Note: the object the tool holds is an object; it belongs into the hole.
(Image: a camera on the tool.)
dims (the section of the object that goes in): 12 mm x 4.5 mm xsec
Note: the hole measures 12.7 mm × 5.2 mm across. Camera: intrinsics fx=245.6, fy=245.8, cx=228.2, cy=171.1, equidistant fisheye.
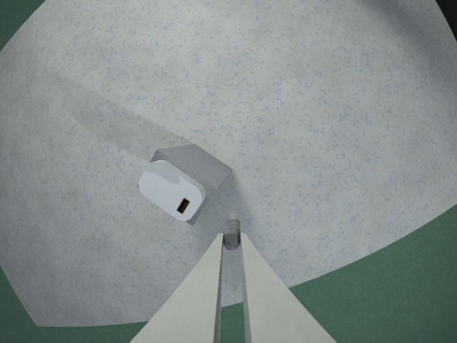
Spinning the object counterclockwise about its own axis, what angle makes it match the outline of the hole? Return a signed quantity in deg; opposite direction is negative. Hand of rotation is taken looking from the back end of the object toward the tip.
-32.8
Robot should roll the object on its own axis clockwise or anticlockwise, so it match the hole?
clockwise
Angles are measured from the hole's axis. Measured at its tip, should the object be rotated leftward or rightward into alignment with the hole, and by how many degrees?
Rightward, 4.6°
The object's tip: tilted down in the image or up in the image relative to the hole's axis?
up
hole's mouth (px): (183,206)
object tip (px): (233,221)
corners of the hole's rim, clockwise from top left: (184,198), (189,201), (182,213), (177,210)
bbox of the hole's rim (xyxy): [177, 198, 189, 213]
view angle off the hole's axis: 24.6°
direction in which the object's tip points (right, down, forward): [0.05, -0.19, 0.98]
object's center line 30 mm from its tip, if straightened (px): (227,239)
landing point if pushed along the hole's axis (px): (237,208)
